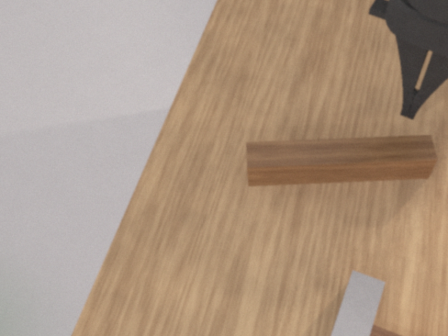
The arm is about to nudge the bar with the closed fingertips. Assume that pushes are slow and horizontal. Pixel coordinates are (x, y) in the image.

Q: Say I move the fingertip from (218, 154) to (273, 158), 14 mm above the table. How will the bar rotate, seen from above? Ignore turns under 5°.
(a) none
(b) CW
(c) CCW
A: a
